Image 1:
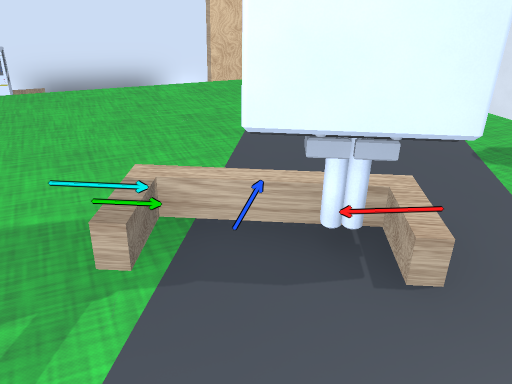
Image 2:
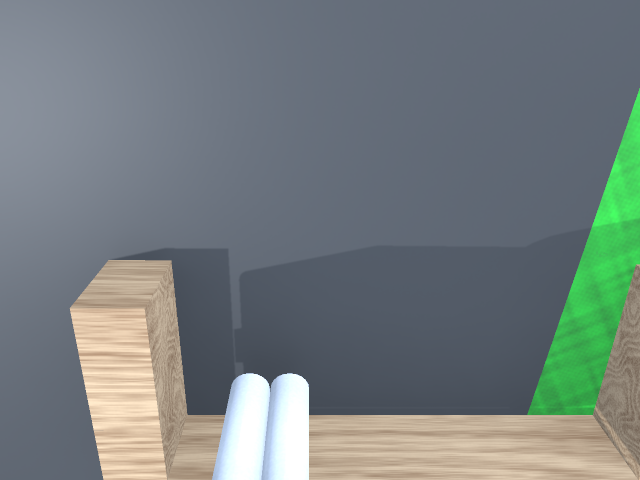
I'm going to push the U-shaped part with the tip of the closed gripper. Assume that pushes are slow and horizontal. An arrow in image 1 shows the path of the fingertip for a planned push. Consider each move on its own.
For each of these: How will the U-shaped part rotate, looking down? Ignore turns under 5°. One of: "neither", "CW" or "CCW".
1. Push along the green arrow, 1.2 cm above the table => neither
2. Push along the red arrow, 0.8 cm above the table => neither
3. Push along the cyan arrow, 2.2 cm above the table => neither
